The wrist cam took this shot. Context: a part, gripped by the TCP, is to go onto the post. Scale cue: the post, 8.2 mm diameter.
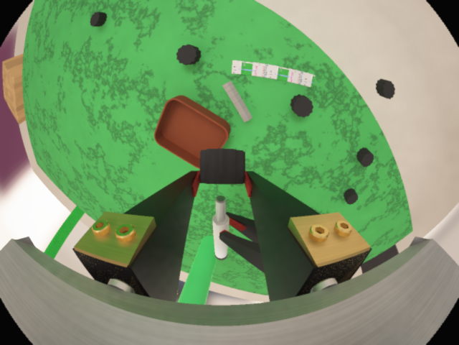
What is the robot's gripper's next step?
Tilt the part's tail end 37° closer to the camera, pivoting on its leading end. Move the part 1.0 mm left and 1.7 mm farther from the camera. Then push it straight on.
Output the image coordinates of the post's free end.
(220, 198)
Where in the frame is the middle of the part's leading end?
(222, 182)
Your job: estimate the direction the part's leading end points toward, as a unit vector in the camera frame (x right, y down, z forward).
[-0.01, 1.00, 0.00]
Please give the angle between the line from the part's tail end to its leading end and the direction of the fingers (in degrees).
111°
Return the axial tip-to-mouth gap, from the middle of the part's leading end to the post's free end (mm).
16.9 mm
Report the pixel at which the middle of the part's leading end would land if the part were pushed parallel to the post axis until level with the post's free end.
(222, 200)
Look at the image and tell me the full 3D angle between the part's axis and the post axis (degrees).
37°
